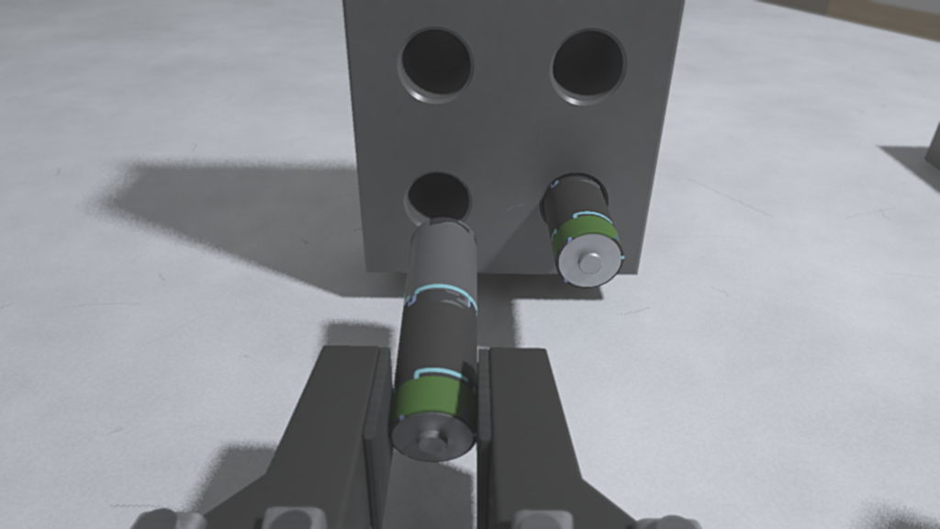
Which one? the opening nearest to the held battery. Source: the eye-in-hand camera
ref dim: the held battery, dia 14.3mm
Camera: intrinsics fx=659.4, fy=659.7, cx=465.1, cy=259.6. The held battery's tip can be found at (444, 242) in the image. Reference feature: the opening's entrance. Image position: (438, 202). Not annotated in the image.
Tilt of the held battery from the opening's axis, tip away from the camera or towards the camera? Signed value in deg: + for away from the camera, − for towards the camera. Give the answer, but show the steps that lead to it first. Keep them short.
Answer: Tip at (444, 242)
50 mm back along its center line: (432, 438)
If it were straight, that would be at (431, 409)
The difference has a component of 30.9 px away from the camera
At about 4.58 px/mm, that's 30.9 / 4.58 = 6.7 mm
Its tail end leans asin(6.7 / 50) = 8° that way, so its tip points towards the camera
So: -8
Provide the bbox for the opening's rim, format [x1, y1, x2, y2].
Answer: [406, 174, 469, 229]
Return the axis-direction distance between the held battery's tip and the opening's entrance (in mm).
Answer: 19.0 mm
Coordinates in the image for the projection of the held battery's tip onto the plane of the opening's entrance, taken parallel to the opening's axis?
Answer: (447, 202)
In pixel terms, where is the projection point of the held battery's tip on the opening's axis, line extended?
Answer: (434, 242)
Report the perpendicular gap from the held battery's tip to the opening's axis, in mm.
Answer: 2.2 mm
